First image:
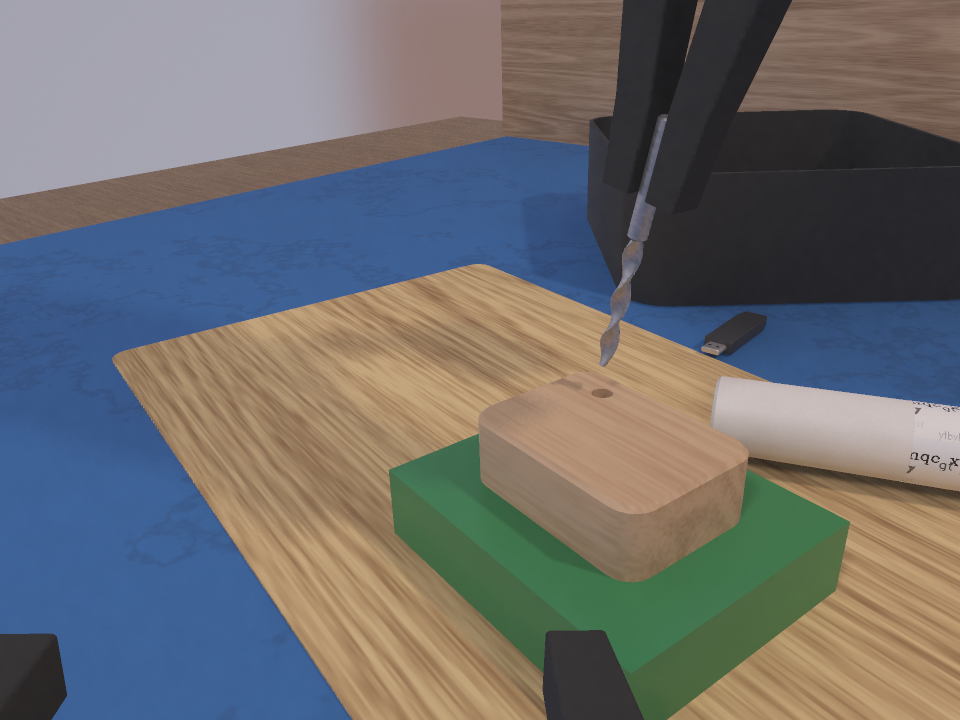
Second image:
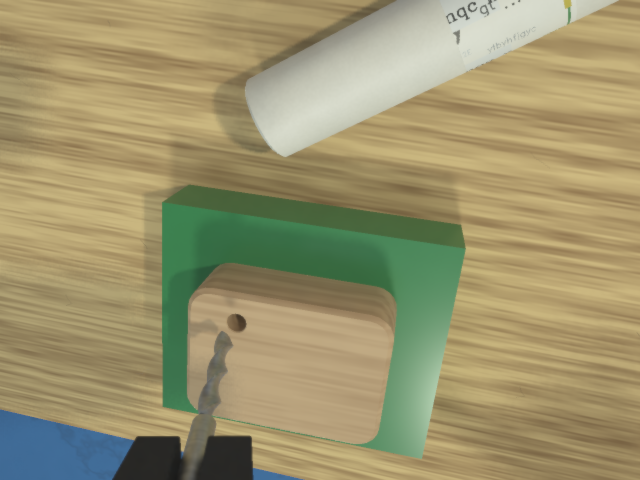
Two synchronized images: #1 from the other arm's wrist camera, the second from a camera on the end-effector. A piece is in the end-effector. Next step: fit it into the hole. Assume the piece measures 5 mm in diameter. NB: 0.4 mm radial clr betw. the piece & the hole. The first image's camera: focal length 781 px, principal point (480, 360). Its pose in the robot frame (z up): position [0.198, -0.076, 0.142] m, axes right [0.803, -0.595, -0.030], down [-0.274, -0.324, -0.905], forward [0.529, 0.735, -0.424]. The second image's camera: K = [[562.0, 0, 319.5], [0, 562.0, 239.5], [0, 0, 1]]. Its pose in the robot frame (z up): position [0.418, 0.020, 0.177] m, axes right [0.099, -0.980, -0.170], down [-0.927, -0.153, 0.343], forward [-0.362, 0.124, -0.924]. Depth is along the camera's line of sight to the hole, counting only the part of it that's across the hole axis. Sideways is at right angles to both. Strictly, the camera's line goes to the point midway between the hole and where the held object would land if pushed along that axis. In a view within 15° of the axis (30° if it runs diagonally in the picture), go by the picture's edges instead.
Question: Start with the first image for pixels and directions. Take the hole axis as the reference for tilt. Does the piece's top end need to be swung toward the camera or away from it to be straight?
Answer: The top end needs to be swung away from the camera.

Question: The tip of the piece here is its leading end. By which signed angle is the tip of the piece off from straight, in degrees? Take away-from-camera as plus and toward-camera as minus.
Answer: +6°

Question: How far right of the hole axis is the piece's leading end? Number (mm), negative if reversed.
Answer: 0.1

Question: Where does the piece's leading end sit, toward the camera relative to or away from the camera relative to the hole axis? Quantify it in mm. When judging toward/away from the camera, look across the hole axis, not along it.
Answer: 0.2 mm away

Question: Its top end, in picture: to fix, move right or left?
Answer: left
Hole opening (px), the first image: (602, 392)
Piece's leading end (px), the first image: (603, 362)
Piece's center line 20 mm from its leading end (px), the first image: (621, 297)
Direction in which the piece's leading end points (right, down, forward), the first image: [-0.14, 0.83, 0.53]
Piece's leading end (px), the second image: (225, 338)
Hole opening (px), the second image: (236, 323)
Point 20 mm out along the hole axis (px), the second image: (211, 361)
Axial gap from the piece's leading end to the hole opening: 9.1 mm
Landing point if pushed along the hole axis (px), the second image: (236, 322)
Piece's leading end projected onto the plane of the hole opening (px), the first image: (602, 392)

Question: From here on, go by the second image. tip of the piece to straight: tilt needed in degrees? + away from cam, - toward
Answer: -8°
